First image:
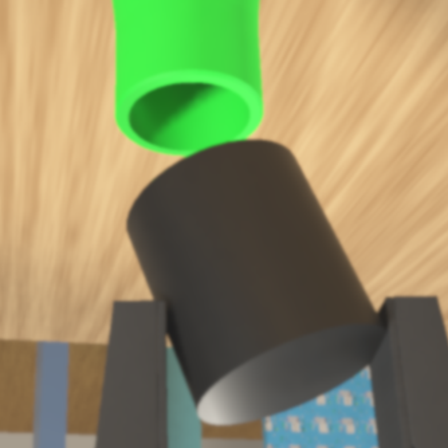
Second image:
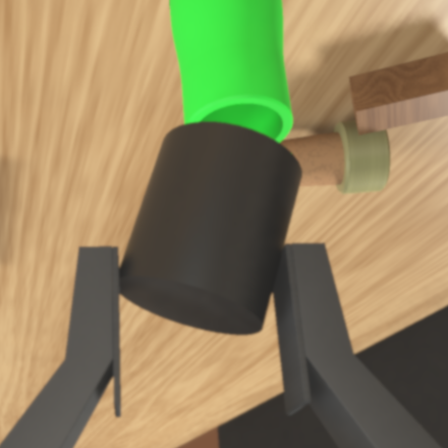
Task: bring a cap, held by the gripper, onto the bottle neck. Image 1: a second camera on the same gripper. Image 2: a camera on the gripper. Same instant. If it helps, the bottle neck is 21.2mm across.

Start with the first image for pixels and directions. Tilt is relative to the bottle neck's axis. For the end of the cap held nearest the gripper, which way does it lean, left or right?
right
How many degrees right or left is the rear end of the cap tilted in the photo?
19.1° right.
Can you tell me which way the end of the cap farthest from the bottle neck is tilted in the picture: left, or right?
Right
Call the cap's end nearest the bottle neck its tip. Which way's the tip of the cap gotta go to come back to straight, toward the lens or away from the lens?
Toward
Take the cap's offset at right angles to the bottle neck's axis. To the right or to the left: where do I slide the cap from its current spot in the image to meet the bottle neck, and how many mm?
To the left, 2.9 mm
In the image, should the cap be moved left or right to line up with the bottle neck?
Left
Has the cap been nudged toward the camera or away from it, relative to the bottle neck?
Away from it
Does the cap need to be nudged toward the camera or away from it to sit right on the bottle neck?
Toward it
